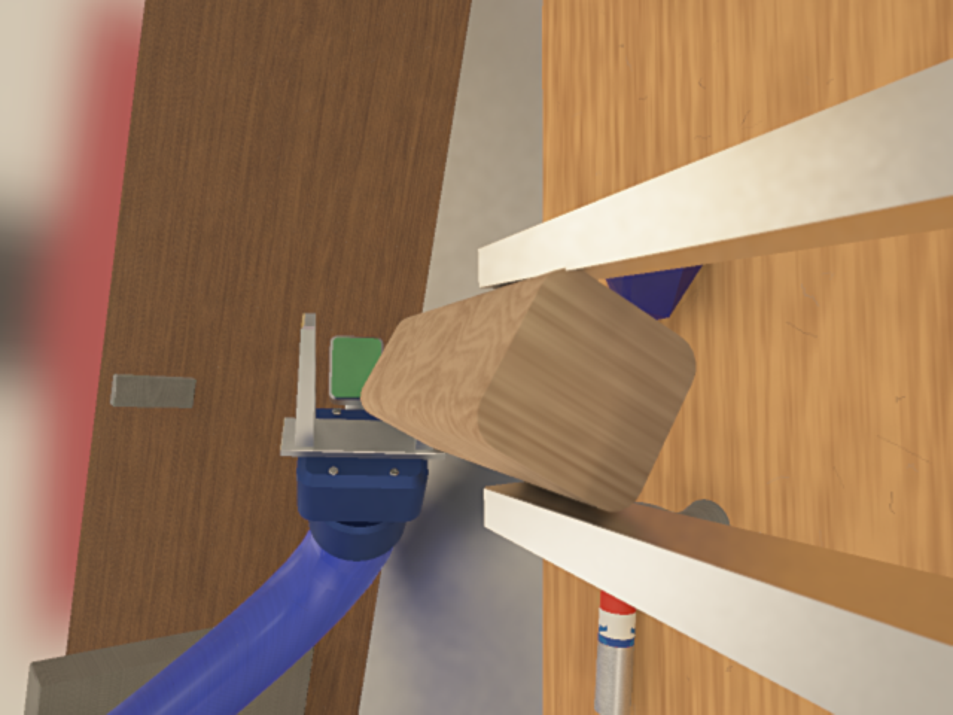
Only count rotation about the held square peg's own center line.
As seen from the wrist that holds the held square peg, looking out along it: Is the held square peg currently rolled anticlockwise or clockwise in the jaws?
Clockwise

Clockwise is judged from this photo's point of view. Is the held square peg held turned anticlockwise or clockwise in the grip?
Clockwise

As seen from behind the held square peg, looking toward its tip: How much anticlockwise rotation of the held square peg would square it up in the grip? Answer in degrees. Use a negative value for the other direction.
31.2

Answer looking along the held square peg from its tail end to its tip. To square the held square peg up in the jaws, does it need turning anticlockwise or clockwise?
Anticlockwise
